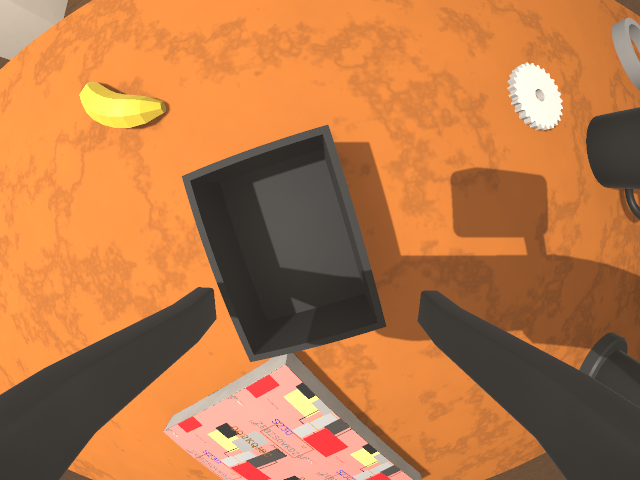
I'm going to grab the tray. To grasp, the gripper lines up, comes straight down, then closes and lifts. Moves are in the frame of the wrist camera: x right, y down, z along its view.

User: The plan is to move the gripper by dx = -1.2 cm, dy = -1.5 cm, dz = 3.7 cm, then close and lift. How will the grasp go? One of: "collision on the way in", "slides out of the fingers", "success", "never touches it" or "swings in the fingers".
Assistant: success

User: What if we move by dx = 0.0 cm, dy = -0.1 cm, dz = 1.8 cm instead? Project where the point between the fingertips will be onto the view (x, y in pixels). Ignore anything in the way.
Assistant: (317, 299)

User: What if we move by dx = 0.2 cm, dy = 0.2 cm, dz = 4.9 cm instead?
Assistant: (320, 293)

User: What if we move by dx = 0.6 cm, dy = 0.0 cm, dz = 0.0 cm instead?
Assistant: (329, 308)
